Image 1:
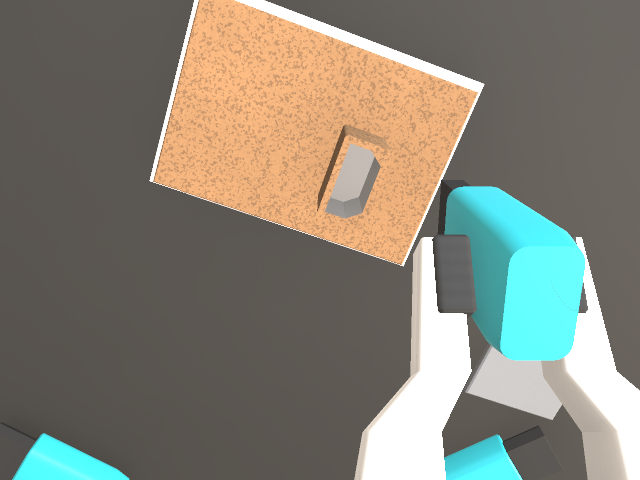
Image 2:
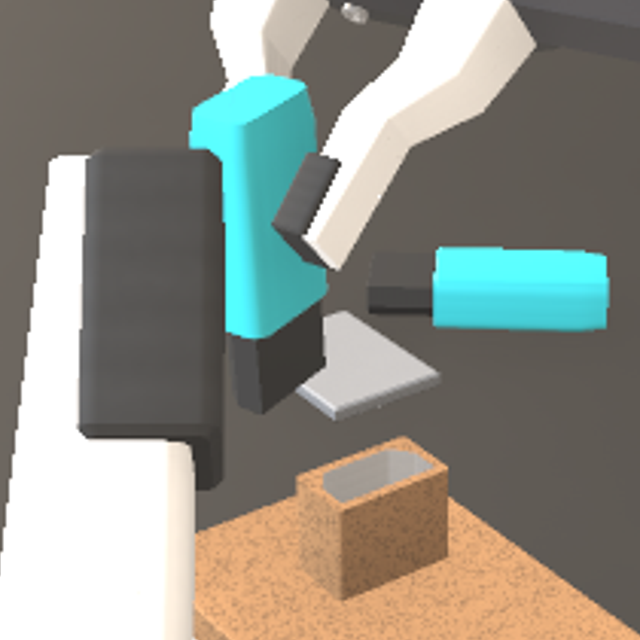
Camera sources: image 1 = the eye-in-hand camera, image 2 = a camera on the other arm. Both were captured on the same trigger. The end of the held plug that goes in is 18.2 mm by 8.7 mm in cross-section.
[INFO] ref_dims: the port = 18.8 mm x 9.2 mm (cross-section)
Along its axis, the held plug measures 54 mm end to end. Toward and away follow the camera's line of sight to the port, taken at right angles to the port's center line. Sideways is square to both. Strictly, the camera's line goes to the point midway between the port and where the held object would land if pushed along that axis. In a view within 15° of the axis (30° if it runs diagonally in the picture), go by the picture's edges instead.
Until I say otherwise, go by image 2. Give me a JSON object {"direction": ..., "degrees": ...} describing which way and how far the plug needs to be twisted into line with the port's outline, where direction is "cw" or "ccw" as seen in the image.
{"direction": "cw", "degrees": 19}
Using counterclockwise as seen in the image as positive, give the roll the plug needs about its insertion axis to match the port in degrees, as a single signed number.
-19
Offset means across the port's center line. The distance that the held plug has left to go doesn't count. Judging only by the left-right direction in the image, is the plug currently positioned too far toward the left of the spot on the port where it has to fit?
Yes
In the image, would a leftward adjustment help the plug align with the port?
No
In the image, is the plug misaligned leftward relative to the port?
Yes
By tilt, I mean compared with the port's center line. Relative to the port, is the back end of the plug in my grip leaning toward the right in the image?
No
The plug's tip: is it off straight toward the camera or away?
Away, by 2°.
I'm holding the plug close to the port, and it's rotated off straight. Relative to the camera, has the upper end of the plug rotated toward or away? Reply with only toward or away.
toward
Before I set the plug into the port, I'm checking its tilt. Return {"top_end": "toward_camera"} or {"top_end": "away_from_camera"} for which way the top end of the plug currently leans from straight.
{"top_end": "toward_camera"}
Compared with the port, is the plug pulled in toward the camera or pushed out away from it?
Pushed out
